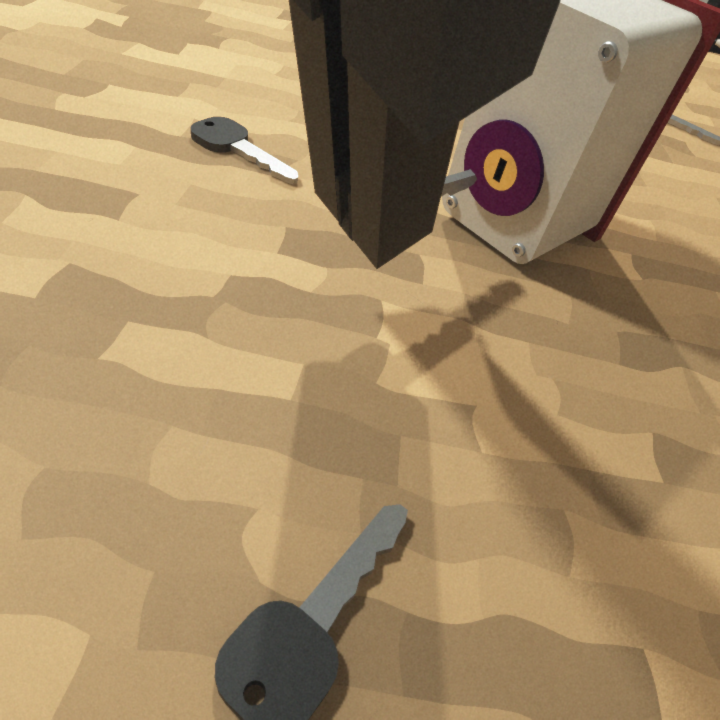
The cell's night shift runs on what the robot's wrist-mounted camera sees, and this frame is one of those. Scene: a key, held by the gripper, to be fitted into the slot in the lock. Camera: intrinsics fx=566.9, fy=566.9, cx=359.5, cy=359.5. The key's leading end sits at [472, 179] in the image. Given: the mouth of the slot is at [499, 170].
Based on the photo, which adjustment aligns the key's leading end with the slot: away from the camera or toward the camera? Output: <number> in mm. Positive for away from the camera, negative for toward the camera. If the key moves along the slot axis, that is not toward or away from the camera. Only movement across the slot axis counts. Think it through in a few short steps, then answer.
Tip at [472, 179], slot at [499, 170]
Gap along the axis ≈ 12.8 mm
Pushed straight in, it lands at [497, 169]
Its miss has a component of 2.1 px away from the camera
Scale that way ≈ 2.47 px/mm
Offset = 2.1 / 2.47 = 0.9 mm
=> -0.9
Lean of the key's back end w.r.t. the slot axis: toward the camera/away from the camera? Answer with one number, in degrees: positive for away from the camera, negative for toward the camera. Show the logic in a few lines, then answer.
Tip at [472, 179]
10 mm back along its center line: [452, 185]
If it were straight, that would be at [452, 186]
The difference has a component of 1.0 px toward the camera
At about 2.4 px/mm, that's 1.0 / 2.4 = 0.4 mm
Its back end leans asin(0.4 / 10) = 2° that way, so its tip points away from the camera
=> -2
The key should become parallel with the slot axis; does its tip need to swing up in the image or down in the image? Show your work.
Tip at [472, 179]
10 mm back along its center line: [452, 185]
If it were straight, that would be at [452, 186]
The difference has a component of 1.4 px up in the image
At about 3.29 px/mm, that's 1.4 / 3.29 = 0.4 mm
Its back end leans asin(0.4 / 10) = 2° that way, so its tip points down in the image
=> Up
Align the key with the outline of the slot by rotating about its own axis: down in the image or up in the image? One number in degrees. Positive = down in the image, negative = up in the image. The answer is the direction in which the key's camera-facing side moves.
-15
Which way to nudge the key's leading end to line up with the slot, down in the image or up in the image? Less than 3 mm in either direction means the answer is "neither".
neither
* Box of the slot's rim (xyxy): [492, 157, 507, 183]
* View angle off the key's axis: 39°
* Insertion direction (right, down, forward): [0.75, -0.41, 0.52]
